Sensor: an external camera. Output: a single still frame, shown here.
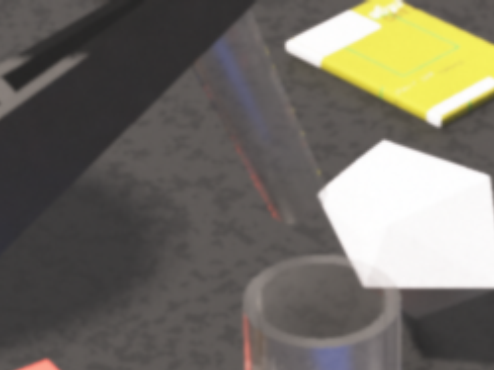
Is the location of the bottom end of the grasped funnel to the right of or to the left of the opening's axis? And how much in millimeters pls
Left, 2.2 mm
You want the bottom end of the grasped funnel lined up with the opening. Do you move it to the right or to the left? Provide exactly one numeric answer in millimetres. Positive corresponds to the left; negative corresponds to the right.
-2.2
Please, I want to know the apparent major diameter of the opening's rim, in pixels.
129 px
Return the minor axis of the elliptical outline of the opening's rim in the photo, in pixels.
75 px
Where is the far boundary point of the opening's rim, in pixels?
(320, 263)
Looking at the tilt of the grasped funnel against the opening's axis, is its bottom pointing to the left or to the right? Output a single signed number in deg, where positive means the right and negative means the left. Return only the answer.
+18
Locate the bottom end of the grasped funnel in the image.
(299, 201)
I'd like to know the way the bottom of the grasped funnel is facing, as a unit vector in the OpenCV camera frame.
[0.32, 0.60, 0.73]
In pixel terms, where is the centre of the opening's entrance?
(321, 300)
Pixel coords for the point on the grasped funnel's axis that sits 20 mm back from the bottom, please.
(235, 70)
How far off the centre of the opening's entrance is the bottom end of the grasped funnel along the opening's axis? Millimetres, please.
4.6 mm
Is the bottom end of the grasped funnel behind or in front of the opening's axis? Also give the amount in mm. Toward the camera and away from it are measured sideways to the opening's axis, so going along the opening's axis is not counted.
Behind, 12.6 mm
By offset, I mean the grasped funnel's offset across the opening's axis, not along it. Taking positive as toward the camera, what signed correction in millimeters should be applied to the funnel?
+12.6 mm
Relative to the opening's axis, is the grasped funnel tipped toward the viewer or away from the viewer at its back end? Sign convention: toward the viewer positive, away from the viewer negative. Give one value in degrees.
+10
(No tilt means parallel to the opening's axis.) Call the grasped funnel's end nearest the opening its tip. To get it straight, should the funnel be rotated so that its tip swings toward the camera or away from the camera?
Toward the camera
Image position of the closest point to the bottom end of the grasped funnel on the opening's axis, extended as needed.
(320, 265)
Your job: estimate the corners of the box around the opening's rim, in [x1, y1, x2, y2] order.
[257, 263, 386, 338]
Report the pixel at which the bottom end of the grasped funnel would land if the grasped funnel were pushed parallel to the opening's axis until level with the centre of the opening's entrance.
(300, 235)
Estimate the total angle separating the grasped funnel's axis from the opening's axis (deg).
21 deg
